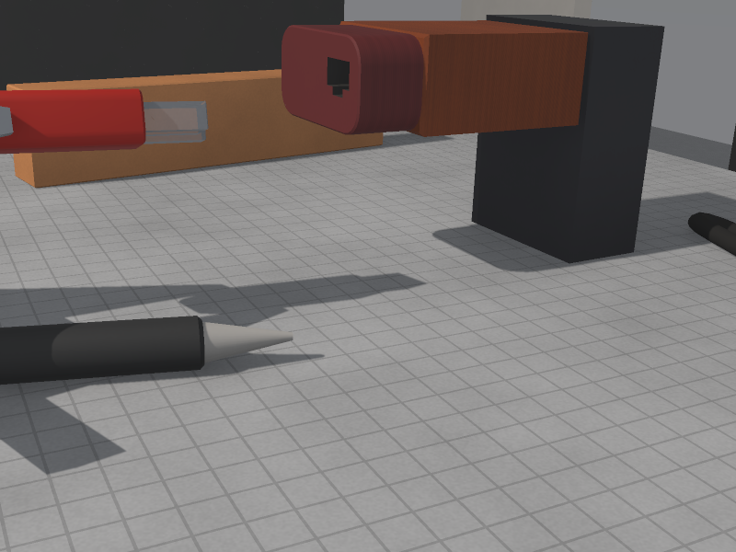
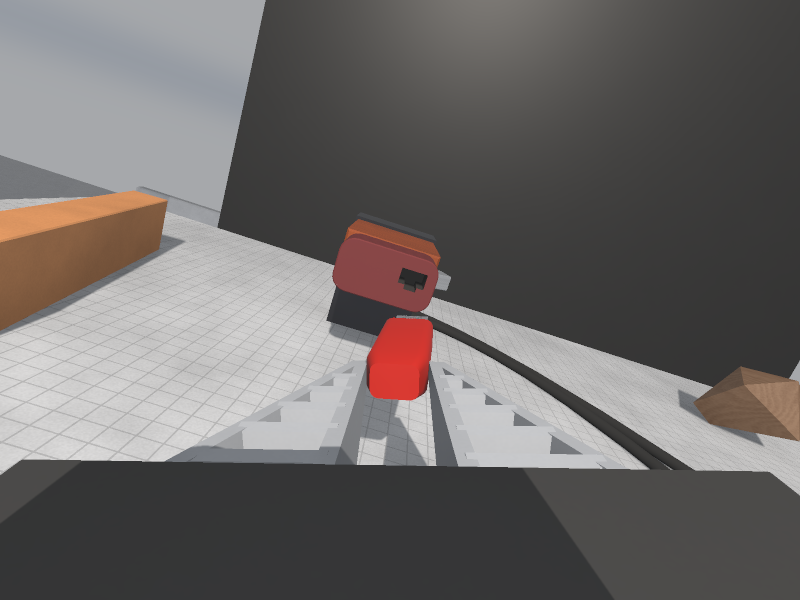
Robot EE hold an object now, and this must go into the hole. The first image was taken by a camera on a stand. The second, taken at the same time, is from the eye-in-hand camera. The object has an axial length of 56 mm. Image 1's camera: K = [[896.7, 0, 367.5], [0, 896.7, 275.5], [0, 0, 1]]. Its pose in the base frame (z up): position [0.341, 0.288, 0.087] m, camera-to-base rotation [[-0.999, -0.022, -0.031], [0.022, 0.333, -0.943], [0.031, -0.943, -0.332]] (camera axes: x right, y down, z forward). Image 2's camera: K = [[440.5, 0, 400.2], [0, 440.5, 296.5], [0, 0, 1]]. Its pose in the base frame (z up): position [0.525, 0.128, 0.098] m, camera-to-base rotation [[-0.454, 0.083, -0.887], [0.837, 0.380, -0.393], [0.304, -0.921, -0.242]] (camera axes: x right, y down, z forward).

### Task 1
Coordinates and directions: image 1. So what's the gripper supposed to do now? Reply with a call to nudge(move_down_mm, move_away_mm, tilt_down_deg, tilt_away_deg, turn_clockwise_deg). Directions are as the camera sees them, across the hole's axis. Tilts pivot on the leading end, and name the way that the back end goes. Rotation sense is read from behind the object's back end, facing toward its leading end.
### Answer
nudge(-9.4, 0.4, 2, -7, 17)
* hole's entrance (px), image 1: (338, 73)
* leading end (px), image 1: (202, 118)
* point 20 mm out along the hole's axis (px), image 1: (267, 76)
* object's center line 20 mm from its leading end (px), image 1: (117, 120)
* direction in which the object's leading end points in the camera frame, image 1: [0.92, -0.09, 0.38]
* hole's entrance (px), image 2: (412, 278)
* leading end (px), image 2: (412, 324)
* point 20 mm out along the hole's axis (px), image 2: (414, 289)
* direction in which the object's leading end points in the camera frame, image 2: [0.11, -0.21, 0.97]
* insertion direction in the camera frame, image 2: [0.00, -0.25, 0.97]
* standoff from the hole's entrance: 38 mm
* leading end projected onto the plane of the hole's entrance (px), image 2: (410, 298)
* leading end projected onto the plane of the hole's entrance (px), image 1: (340, 110)

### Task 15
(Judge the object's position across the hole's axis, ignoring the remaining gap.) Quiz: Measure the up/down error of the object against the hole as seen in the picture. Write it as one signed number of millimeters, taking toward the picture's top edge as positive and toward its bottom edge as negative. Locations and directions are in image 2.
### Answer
-9 mm

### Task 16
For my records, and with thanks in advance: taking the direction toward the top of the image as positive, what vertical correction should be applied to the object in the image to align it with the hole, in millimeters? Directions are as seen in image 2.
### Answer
+9 mm

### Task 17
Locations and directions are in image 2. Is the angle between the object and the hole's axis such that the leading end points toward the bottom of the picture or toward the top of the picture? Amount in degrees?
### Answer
2.7° down
